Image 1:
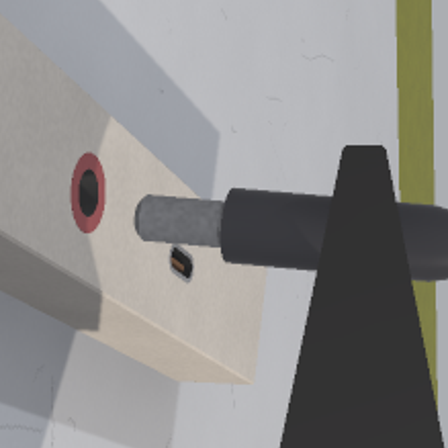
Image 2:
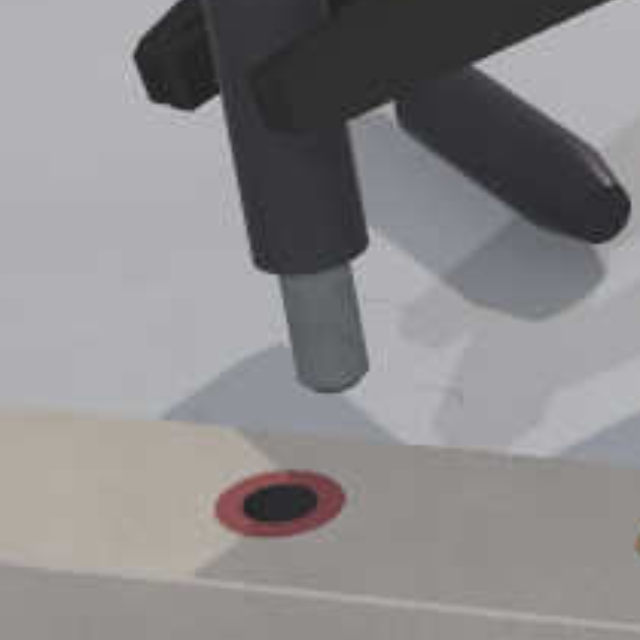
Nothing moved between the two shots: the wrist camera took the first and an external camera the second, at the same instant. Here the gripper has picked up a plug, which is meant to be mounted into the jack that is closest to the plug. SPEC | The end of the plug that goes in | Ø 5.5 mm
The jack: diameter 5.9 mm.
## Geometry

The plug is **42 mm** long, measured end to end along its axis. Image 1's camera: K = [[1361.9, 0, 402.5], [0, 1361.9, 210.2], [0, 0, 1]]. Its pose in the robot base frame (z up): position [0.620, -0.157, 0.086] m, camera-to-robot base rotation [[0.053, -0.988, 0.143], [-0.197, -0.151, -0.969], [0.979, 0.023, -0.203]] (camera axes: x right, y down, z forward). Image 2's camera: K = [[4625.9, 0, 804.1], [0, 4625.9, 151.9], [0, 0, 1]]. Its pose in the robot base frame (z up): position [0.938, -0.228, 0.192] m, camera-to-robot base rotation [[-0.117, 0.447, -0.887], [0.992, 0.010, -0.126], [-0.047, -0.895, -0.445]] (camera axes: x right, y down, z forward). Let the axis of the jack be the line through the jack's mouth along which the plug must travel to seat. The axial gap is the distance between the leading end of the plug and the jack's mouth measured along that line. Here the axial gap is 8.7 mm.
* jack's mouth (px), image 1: (88, 193)
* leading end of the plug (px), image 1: (139, 217)
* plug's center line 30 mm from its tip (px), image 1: (391, 239)
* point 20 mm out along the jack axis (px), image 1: (244, 196)
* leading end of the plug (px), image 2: (335, 382)
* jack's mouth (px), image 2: (280, 503)
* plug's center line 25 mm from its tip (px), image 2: (278, 77)
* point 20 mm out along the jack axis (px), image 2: (253, 270)
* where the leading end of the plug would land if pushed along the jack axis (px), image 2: (345, 482)
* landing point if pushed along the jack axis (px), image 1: (70, 215)
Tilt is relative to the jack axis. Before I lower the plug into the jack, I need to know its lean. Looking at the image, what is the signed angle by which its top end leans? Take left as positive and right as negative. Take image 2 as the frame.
4.0°
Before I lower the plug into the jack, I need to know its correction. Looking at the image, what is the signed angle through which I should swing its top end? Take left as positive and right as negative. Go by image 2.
-4.0°
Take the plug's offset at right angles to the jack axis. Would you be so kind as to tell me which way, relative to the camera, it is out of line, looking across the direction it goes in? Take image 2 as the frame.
Away from the camera
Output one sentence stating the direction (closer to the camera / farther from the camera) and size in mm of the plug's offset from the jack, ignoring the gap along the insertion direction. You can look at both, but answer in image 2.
The plug is 2 mm farther from the camera.
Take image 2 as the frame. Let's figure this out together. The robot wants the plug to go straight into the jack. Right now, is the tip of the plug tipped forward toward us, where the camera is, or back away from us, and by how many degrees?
Forward toward us, 4.1 degrees.
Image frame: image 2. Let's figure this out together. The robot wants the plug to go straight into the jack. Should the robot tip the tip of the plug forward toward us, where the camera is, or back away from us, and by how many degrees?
Back away from us, 4.1 degrees.
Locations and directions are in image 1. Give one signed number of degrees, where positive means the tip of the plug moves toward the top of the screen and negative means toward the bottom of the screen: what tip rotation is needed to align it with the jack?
-3.6
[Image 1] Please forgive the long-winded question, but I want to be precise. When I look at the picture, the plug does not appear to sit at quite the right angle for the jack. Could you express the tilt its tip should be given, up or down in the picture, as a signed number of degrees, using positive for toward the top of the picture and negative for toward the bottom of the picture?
-3.6°
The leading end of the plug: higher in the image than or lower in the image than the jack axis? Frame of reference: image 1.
lower
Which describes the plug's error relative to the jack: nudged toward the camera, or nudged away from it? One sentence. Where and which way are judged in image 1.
It's nudged toward the camera.
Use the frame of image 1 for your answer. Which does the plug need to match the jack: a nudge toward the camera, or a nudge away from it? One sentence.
It needs a nudge away from the camera.
